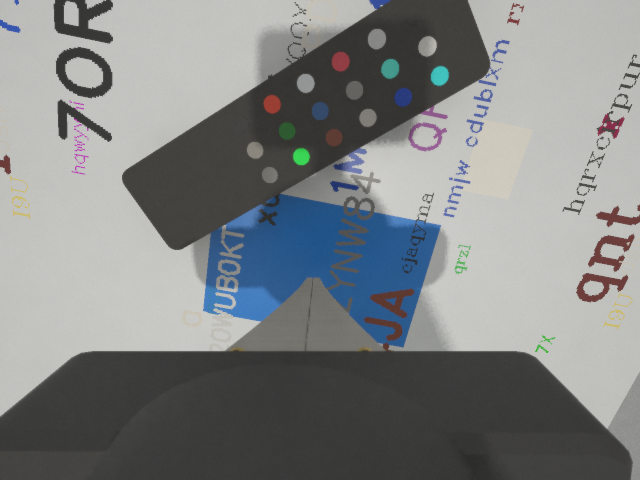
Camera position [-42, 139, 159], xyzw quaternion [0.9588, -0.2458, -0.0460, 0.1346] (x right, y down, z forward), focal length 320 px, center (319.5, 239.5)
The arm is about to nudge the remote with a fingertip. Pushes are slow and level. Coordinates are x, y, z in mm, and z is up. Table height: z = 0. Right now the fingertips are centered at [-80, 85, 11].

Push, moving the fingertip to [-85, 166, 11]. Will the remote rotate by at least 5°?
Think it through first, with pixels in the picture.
The push goes from [313, 282] to [213, 139].
In the picture, it goes mostly up.
The center of mass is at [297, 127].
The push's line passes left of the center of mass.
Pushing up, left of the center of mass, turns it clockwise.
Answer: Yes
